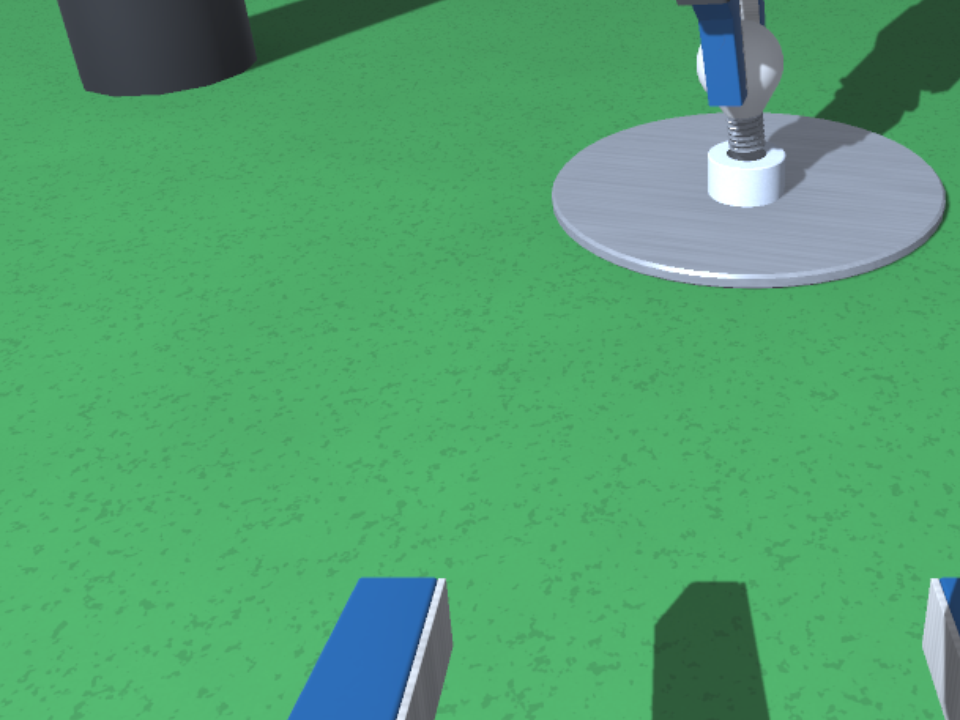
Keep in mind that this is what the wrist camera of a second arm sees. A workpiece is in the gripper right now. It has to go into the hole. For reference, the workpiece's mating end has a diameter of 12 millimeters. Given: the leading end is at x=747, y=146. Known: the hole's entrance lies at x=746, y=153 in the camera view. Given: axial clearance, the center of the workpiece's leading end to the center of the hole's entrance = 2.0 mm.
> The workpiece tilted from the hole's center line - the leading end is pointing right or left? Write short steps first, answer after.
Leading end at x=747, y=146
10 mm back along its center line: x=744, y=117
If it were straight, that would be at x=747, y=116
The difference has a component of 3.1 px left
At about 3.2 px/mm, that's 3.1 / 3.2 = 1.0 mm
Its rear end leans asin(1.0 / 10) = 6° that way, so its leading end points right
Final answer: right
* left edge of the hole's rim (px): x=726, y=153
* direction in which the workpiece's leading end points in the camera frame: [0.12, 0.88, 0.46]
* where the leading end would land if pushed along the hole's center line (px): x=747, y=152
